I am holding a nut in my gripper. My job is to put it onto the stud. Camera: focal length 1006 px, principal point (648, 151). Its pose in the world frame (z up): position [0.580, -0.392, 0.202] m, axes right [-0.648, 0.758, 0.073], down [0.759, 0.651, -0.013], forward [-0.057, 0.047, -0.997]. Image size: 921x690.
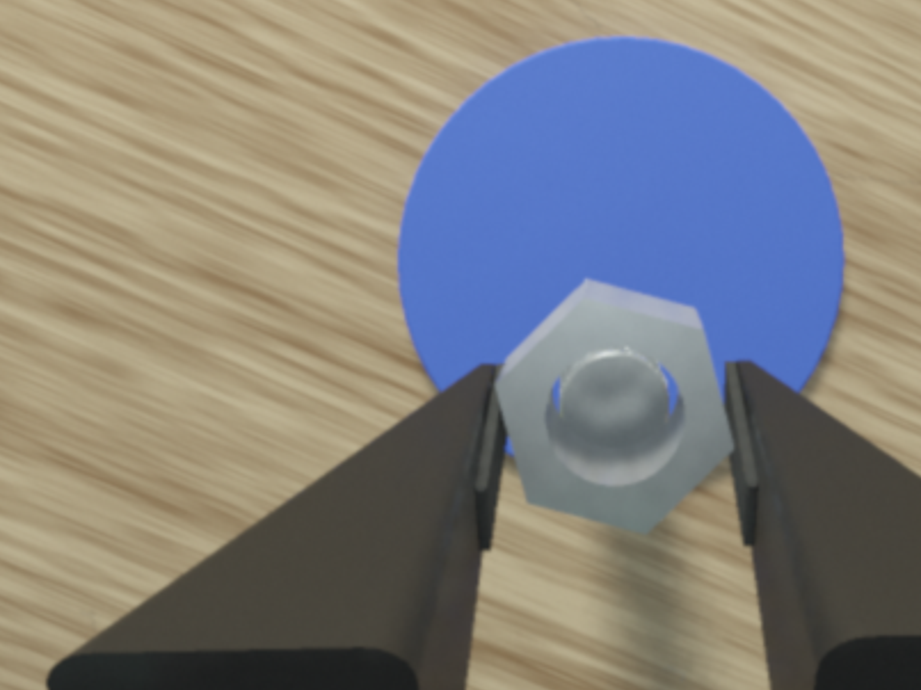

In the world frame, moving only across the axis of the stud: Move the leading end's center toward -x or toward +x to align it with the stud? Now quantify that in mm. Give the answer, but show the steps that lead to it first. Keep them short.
Move to the right ≈ 0.2 mm, along [-0.65, 0.76, 0.00]
Move toward the bottom of the picture ≈ 4.2 mm, along [0.76, 0.65, 0.00]
x: 0.2 × -0.65 + 4.2 × 0.76 = 3.1 mm
=> +x, 3.1 mm
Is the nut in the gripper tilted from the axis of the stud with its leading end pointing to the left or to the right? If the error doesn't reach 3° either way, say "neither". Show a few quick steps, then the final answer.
Leading end at (615, 385)
10 mm back along its center line: (615, 408)
If it were straight, that would be at (618, 403)
The difference has a component of 3.3 px to the left
At about 8.14 px/mm, that's 3.3 / 8.14 = 0.4 mm
Its rear end leans asin(0.4 / 10) = 2° that way, so its leading end points to the right
=> neither
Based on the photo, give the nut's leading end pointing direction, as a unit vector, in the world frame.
[-0.06, 0.00, -1.00]
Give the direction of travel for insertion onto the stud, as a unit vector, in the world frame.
[0.00, 0.00, -1.00]
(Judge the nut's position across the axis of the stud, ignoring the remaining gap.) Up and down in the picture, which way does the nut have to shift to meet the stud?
Down
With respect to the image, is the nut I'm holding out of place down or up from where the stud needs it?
up
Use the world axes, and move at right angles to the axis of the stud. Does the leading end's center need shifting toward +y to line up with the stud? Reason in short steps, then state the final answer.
Move to the right ≈ 0.2 mm, along [-0.65, 0.76, 0.00]
Move toward the bottom of the picture ≈ 4.2 mm, along [0.76, 0.65, 0.00]
y: 0.2 × 0.76 + 4.2 × 0.65 = 2.9 mm
=> Yes
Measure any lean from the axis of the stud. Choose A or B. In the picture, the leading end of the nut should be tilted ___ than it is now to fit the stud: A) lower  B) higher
A
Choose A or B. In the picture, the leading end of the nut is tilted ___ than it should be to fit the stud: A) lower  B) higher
B
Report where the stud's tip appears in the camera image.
(615, 407)
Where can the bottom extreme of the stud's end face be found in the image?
(615, 459)
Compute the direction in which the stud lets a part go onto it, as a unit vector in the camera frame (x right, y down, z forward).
[-0.07, 0.01, 1.00]
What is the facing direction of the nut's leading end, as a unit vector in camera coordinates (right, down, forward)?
[-0.03, -0.04, 1.00]
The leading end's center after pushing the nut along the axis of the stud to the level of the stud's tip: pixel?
(613, 377)
